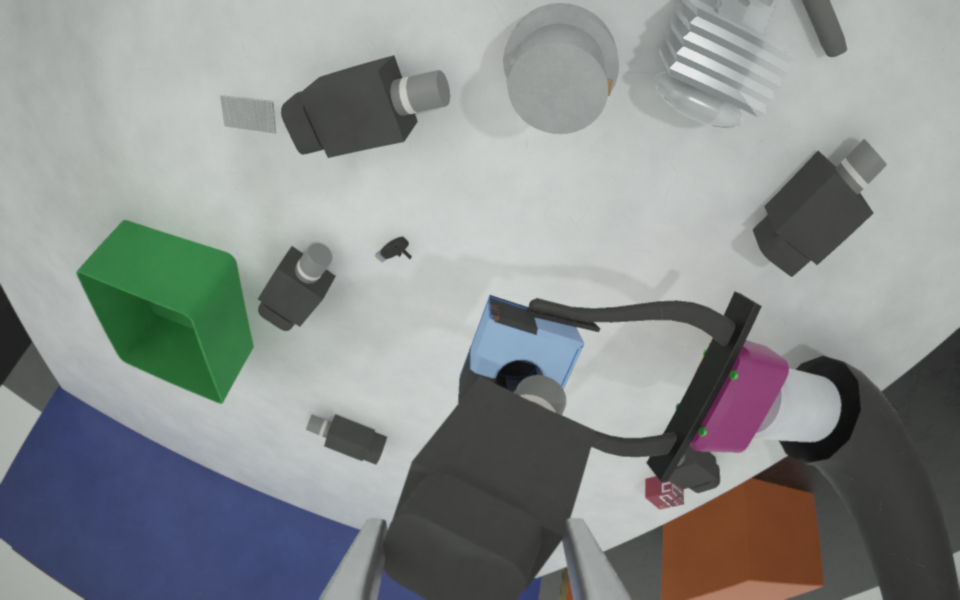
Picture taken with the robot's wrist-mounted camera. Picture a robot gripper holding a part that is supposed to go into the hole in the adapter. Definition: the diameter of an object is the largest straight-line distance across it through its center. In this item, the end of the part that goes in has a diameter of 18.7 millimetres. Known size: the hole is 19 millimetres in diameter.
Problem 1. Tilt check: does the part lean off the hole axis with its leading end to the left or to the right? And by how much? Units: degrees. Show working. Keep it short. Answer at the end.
Leading end at (541, 397)
50 mm back along its center line: (497, 482)
If it were straight, that would be at (562, 487)
The difference has a component of 63.0 px to the left
At about 3.69 px/mm, that's 63.0 / 3.69 = 17.1 mm
Its back end leans asin(17.1 / 50) = 20° that way, so its leading end points to the right
Answer: Right, 20°
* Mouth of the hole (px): (520, 383)
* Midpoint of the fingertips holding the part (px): (475, 531)
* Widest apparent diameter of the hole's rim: 50 px
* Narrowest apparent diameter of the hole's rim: 43 px
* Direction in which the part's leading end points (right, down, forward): [0.35, -0.29, 0.89]
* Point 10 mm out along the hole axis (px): (522, 396)
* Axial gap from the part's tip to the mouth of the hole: 13.3 mm
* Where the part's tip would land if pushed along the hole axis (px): (537, 380)
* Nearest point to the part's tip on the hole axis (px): (523, 400)
